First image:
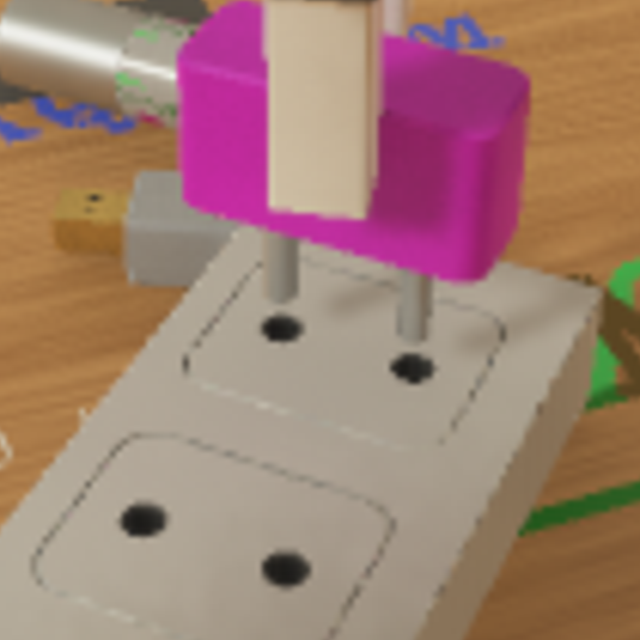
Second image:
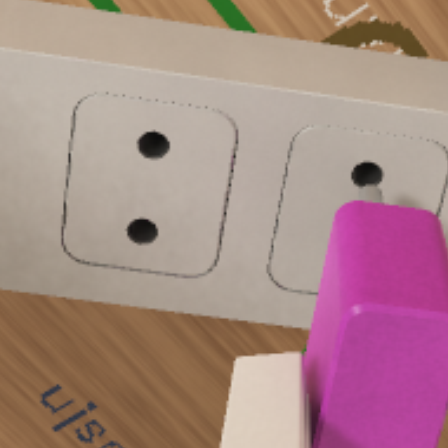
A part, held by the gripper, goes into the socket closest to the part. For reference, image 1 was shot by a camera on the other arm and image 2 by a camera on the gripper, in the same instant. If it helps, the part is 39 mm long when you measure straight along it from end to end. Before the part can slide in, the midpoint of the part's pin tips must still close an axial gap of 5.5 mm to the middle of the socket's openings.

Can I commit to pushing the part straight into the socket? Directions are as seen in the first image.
Yes. It's lined up and straight, so push it straight in.
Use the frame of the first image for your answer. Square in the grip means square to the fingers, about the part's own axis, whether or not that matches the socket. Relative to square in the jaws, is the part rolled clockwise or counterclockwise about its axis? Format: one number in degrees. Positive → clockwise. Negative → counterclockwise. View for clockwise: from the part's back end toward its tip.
15
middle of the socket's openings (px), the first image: (346, 348)
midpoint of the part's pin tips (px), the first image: (346, 315)
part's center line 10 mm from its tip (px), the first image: (347, 256)
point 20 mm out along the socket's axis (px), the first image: (350, 228)
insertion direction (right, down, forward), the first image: [-0.01, 0.75, 0.66]
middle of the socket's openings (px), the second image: (357, 218)
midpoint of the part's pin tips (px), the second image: (360, 237)
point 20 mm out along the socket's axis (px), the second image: (365, 298)
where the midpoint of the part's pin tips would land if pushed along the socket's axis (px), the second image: (358, 217)
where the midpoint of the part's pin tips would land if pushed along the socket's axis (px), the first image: (345, 347)
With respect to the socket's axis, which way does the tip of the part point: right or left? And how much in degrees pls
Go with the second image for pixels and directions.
0°
